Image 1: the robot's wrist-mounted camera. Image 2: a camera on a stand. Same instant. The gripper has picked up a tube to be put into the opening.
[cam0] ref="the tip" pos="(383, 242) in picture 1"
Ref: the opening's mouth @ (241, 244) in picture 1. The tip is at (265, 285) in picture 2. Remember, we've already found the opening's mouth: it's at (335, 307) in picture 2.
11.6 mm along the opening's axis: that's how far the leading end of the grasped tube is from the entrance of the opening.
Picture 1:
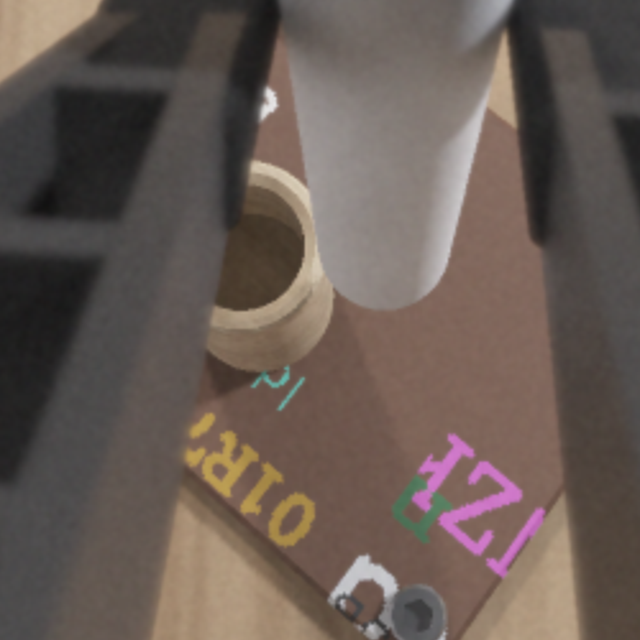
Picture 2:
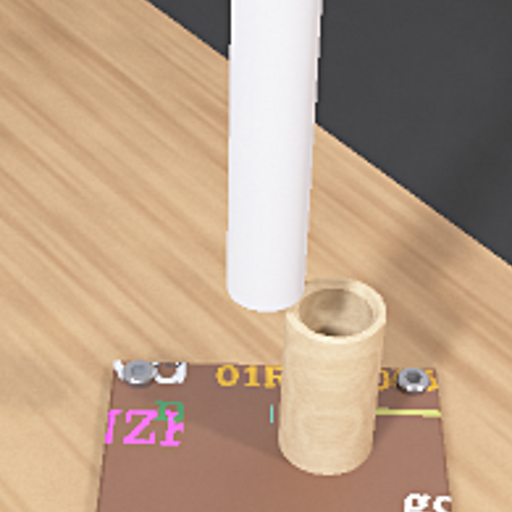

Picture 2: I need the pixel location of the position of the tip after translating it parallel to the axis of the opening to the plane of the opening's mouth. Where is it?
(263, 335)

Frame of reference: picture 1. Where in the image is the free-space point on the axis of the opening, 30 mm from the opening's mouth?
(218, 183)

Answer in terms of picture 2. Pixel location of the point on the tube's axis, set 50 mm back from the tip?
(275, 32)

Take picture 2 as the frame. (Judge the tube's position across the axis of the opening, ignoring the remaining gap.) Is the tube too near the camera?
Yes

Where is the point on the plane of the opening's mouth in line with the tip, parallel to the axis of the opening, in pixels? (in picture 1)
(382, 262)

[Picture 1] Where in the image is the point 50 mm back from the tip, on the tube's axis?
(389, 113)

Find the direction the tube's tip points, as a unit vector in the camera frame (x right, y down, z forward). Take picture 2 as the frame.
[-0.05, 0.74, 0.67]

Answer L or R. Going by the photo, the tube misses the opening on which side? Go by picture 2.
L

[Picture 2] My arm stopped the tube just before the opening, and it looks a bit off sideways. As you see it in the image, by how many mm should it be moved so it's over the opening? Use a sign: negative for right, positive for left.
-13 mm

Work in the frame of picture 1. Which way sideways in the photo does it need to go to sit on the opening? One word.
left

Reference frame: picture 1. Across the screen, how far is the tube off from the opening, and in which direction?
15 mm to the right
